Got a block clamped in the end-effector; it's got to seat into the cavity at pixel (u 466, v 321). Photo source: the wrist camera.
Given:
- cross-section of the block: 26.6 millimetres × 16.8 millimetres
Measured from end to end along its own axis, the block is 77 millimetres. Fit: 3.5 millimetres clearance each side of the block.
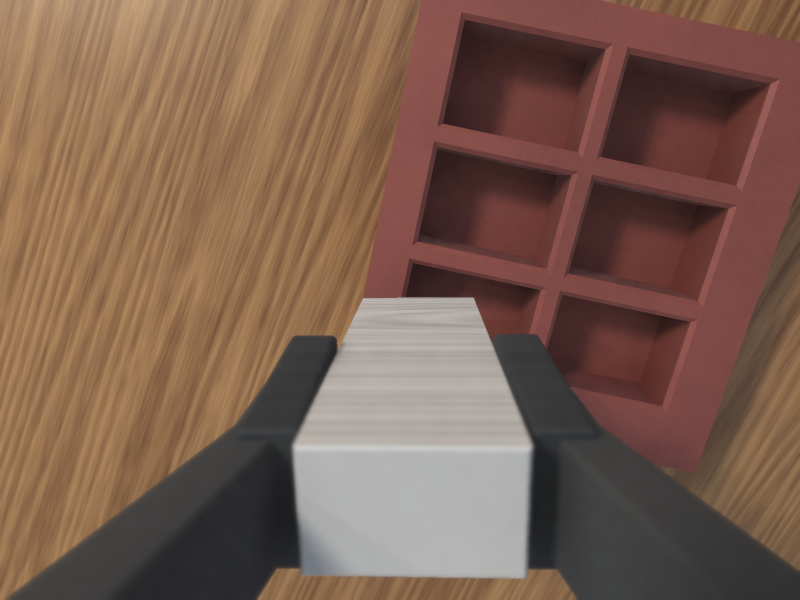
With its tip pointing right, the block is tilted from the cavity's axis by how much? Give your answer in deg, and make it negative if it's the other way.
-1

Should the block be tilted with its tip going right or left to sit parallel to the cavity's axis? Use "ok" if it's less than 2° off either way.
ok

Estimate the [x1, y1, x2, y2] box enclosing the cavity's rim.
[394, 263, 541, 377]

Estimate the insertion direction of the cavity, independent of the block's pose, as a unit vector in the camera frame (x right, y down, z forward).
[0.05, -0.22, 0.97]

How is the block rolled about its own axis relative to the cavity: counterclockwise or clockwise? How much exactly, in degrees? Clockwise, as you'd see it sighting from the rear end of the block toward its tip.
Counterclockwise, 13°

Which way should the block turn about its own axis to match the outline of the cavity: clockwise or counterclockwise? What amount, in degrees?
Clockwise, 13°

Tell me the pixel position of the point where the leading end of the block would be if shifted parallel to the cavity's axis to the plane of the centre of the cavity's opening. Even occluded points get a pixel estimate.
(419, 321)

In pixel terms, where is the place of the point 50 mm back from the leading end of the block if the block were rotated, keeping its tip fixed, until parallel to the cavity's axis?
(411, 416)

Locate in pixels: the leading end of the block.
(418, 330)

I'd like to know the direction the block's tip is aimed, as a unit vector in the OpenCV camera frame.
[0.04, -0.22, 0.97]

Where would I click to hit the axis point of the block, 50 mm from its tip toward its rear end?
(415, 416)

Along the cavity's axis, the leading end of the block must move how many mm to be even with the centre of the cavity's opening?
8.9 mm

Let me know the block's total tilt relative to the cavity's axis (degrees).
1°
